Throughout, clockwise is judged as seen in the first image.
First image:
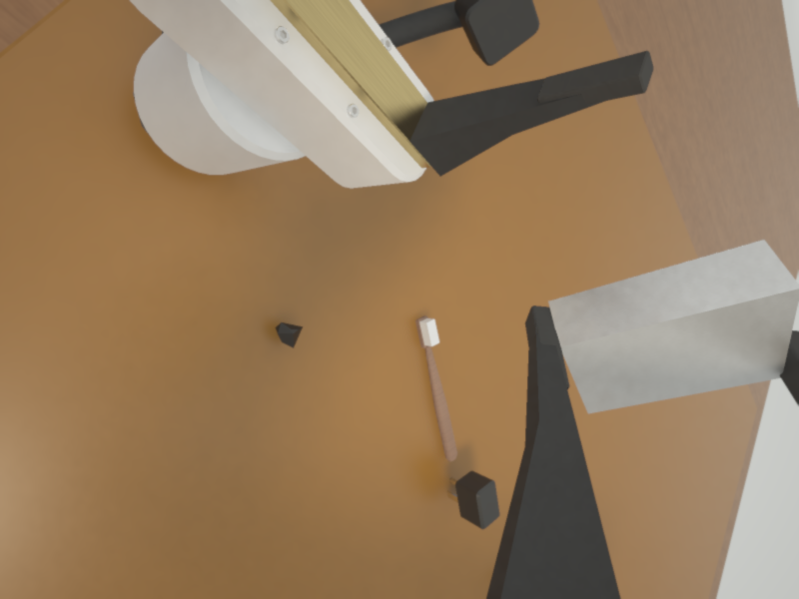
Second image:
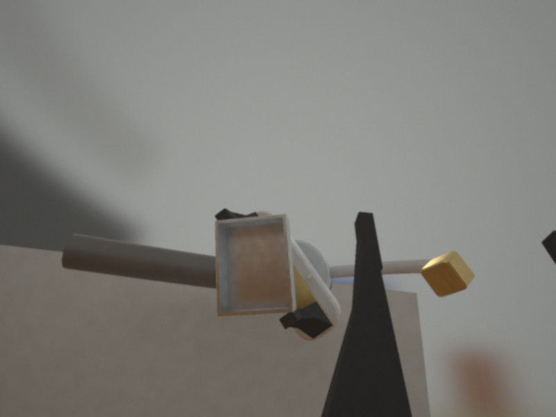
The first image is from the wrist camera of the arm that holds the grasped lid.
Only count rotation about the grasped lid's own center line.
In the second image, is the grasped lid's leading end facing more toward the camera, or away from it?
Toward

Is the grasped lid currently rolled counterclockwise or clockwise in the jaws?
Counterclockwise
